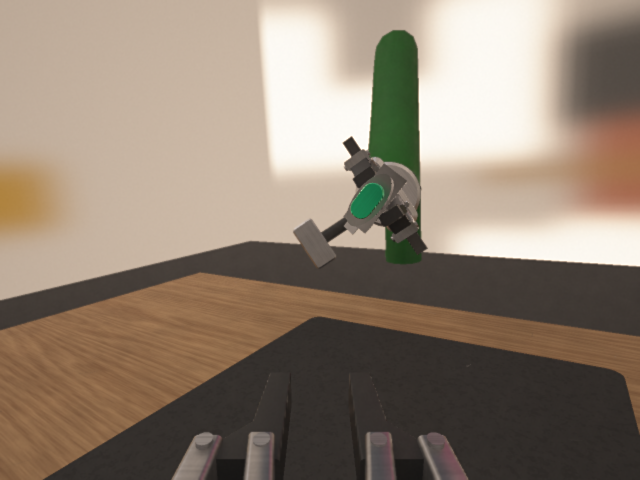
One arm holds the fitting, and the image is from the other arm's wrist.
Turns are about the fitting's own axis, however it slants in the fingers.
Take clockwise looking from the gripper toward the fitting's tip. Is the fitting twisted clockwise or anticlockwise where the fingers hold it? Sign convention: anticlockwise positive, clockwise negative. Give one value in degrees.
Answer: -18

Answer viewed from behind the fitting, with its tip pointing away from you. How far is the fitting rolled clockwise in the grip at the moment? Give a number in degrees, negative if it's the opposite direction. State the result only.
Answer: 18

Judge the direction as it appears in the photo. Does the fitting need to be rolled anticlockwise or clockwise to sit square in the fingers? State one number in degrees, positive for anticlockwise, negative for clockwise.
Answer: -18

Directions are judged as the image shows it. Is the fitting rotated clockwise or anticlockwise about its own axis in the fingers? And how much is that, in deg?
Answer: Anticlockwise, 18 degrees

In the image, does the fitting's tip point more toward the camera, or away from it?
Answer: Toward
